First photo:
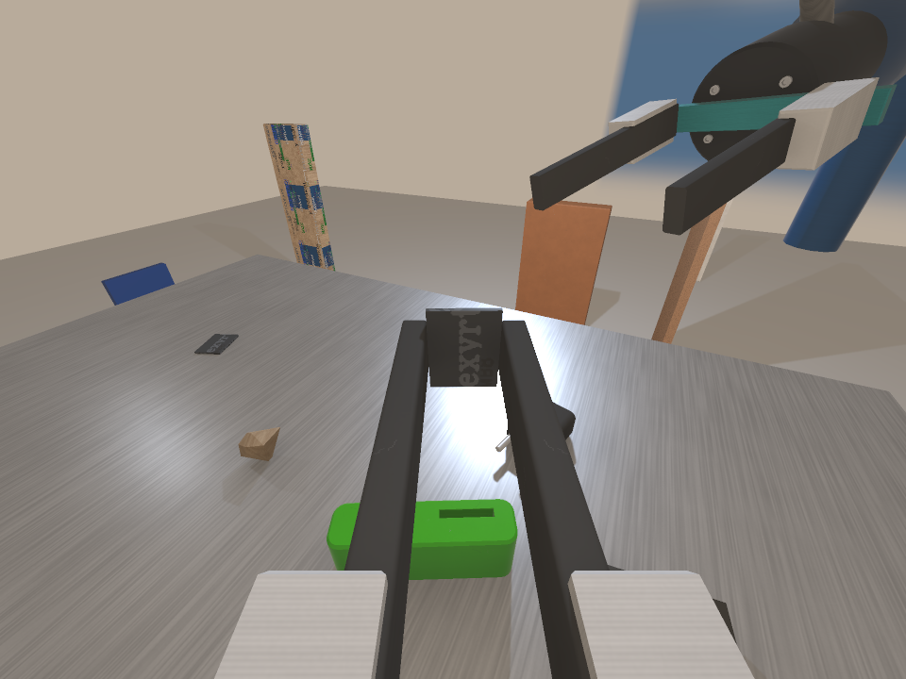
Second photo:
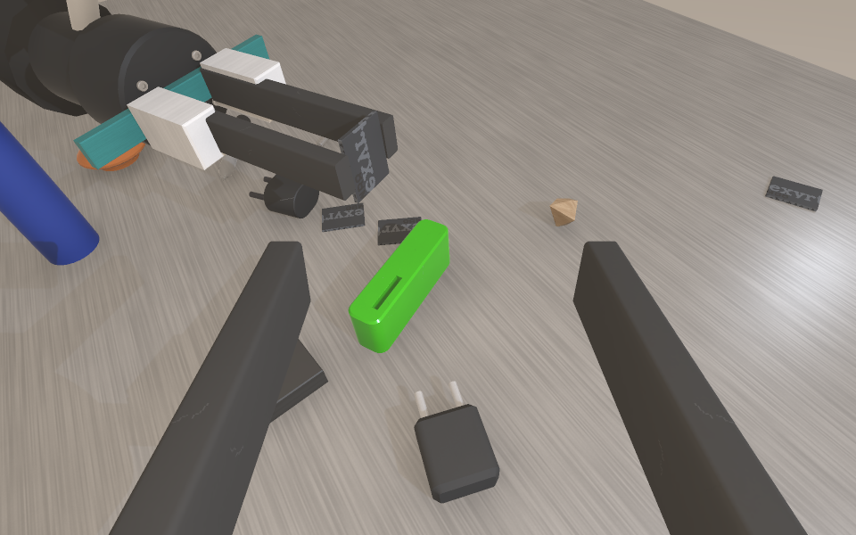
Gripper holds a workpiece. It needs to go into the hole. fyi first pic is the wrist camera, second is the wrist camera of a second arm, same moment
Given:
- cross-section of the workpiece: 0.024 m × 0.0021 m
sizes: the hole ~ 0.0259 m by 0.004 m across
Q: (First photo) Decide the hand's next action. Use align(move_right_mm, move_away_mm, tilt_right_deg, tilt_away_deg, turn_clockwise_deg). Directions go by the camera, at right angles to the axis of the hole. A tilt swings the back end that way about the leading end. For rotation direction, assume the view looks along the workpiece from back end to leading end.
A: align(2.7, -2.5, 1, 3, -2)
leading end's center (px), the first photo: [463, 385]
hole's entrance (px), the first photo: [466, 513]
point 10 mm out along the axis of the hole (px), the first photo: [467, 500]
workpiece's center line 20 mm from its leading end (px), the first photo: [463, 340]
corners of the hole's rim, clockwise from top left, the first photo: [439, 509], [493, 508], [494, 516], [439, 517]
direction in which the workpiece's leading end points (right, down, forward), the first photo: [0.01, 0.82, 0.58]
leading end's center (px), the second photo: [372, 187]
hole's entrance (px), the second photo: [387, 292]
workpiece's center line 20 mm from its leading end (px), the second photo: [363, 150]
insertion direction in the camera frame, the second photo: [0.07, 0.65, 0.75]
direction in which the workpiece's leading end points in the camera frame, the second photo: [0.10, 0.68, 0.73]
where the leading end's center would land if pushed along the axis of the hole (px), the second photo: [393, 290]
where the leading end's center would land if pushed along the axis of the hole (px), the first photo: [460, 507]
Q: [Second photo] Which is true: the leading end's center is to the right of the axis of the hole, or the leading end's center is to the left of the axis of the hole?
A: right
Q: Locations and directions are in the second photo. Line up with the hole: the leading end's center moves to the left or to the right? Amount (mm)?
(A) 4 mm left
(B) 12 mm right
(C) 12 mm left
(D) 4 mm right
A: A
